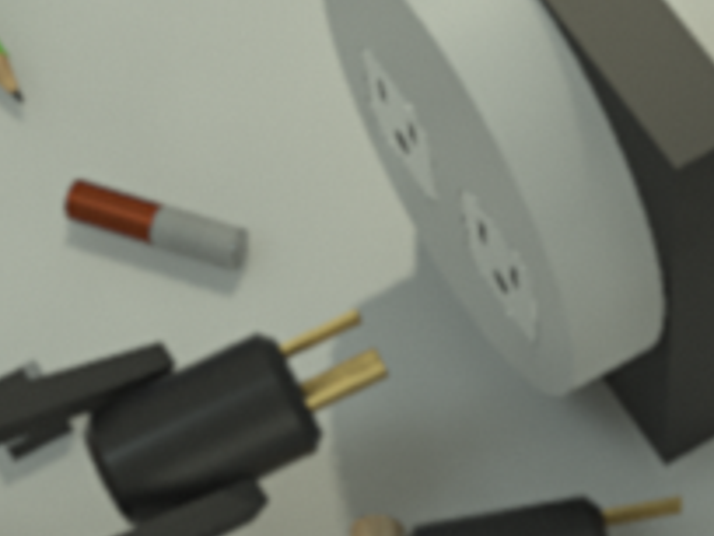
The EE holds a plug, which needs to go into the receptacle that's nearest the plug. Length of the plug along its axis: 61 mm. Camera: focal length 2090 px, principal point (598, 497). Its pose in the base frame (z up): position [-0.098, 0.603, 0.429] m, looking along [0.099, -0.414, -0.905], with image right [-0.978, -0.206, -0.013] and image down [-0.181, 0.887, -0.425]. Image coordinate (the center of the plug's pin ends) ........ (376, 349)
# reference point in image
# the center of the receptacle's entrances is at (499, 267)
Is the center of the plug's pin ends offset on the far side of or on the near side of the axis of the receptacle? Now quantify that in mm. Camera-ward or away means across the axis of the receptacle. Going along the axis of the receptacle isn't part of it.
Hard to tell from this view: probably between 3.0 mm to the near side and 11.0 mm to the far side. I'd look again from closer, or from another side.

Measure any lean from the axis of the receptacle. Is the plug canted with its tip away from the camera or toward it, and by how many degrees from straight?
Tip toward the camera, 9°

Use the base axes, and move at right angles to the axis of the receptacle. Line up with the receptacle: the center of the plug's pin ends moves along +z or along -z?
+z

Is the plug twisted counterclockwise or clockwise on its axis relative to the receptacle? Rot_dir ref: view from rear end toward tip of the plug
Clockwise

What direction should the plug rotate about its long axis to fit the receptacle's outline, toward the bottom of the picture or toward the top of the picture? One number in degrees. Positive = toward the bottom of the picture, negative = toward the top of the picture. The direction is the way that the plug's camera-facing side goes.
-12

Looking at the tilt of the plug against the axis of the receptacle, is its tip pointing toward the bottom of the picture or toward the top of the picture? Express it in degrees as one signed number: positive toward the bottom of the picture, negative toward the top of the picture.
2

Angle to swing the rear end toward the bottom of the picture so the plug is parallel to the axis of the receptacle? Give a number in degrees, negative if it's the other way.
2

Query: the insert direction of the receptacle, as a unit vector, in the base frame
[-0.72, -0.69, 0.00]

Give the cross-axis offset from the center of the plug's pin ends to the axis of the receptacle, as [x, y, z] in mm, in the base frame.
[-0.1, 0.1, 6.0]

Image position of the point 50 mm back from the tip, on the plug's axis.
(155, 456)

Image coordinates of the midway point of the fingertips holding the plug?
(207, 431)

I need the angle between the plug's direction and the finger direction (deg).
40°

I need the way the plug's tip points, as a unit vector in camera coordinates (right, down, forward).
[0.89, -0.44, 0.07]

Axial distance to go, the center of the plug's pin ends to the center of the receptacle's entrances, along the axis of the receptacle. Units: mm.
29.7 mm

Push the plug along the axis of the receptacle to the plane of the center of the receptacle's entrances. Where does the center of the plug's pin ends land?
(500, 282)

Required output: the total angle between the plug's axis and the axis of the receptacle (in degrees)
9°
